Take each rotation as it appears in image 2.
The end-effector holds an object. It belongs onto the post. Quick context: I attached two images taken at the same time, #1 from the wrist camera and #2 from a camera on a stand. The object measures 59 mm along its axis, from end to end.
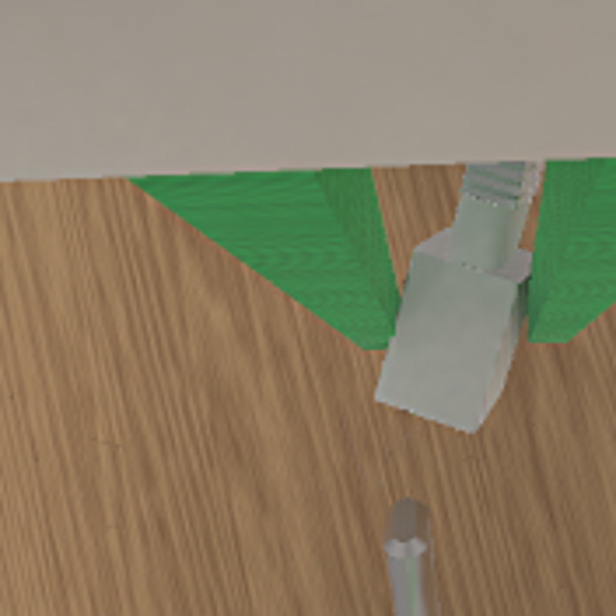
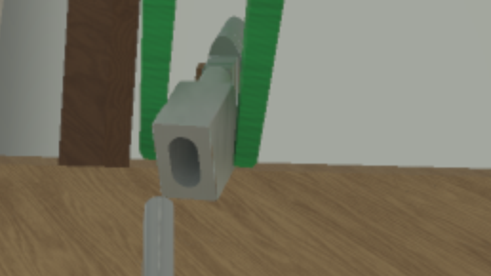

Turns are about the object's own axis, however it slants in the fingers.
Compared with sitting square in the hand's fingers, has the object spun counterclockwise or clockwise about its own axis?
counterclockwise
